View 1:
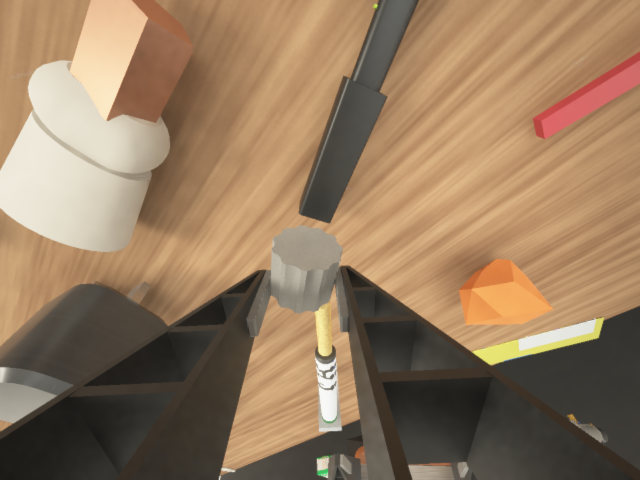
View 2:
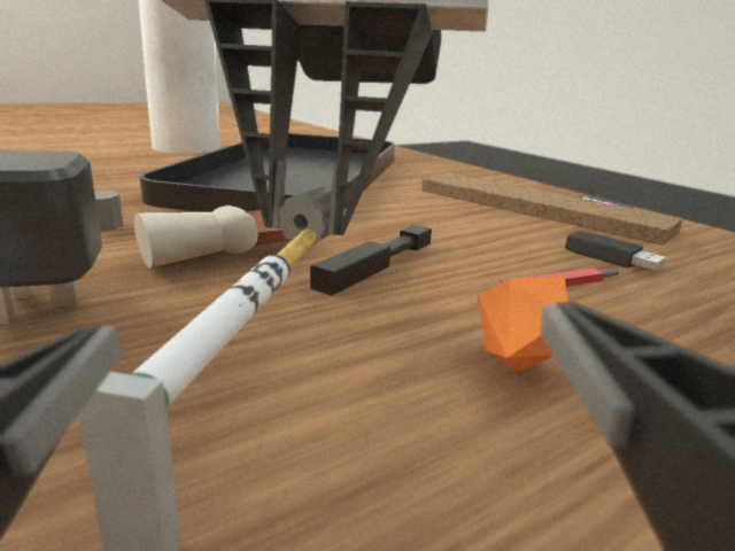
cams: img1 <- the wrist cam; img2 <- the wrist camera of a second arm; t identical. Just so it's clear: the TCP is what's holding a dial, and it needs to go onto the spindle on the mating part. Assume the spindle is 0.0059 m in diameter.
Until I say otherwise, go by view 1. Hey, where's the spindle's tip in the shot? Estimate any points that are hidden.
(322, 299)
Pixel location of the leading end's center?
(301, 287)
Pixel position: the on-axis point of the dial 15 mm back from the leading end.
(306, 252)
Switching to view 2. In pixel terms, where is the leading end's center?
(300, 222)
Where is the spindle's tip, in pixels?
(309, 235)
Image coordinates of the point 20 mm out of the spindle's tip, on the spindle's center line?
(325, 221)
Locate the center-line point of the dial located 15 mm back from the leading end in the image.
(319, 212)
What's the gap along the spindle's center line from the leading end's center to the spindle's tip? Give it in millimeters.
8.7 mm
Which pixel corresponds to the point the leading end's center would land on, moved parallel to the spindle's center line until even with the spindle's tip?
(293, 228)
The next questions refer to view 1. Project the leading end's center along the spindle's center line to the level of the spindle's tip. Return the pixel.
(303, 305)
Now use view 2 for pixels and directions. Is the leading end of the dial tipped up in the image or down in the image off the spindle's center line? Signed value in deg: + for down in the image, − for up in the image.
1
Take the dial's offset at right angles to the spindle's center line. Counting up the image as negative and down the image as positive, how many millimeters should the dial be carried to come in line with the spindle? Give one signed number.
+2.3 mm
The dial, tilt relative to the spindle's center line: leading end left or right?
left
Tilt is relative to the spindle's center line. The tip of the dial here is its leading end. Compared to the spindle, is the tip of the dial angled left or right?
Left.
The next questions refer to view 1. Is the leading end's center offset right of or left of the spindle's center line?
left
